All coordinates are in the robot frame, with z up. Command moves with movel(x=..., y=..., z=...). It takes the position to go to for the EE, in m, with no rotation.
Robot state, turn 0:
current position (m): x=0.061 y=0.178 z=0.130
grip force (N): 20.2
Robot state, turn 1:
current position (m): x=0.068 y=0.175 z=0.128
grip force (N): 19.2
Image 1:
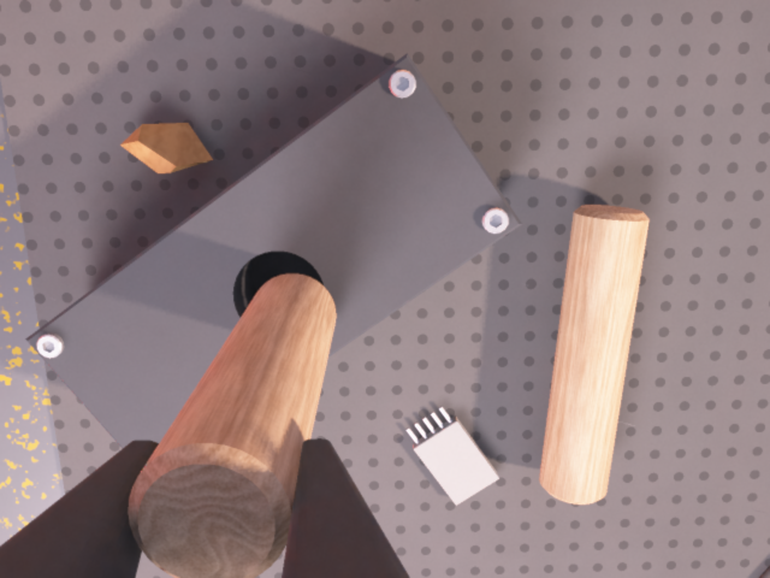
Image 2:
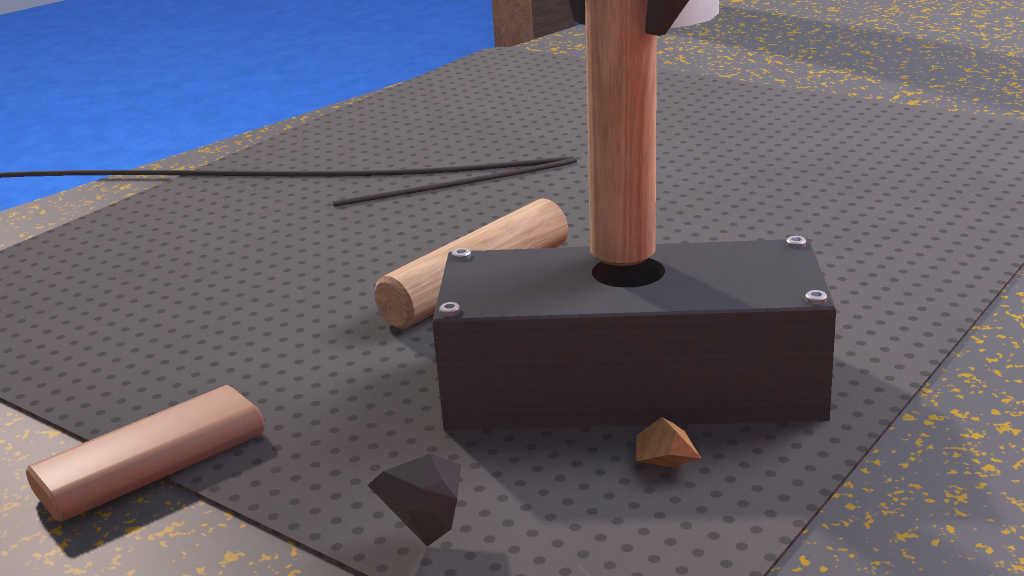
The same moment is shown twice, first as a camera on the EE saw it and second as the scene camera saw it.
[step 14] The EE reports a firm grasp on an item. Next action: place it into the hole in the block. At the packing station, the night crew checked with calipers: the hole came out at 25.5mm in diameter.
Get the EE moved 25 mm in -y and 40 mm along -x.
movel(x=0.028, y=0.150, z=0.128)
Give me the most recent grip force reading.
19.2 N
